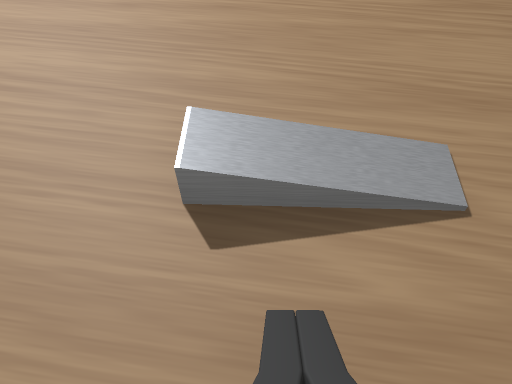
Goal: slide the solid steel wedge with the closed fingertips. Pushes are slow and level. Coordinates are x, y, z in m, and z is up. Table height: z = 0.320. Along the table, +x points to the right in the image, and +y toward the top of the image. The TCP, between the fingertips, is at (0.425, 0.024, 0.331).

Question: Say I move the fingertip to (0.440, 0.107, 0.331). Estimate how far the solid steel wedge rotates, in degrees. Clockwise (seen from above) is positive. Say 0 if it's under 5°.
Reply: -26

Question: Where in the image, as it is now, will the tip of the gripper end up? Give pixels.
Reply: (320, 136)

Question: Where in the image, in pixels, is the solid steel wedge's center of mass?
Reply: (287, 162)

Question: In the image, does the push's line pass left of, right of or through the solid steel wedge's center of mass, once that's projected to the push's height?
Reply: Right of it

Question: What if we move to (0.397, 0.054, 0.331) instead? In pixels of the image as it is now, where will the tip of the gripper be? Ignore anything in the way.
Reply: (208, 245)
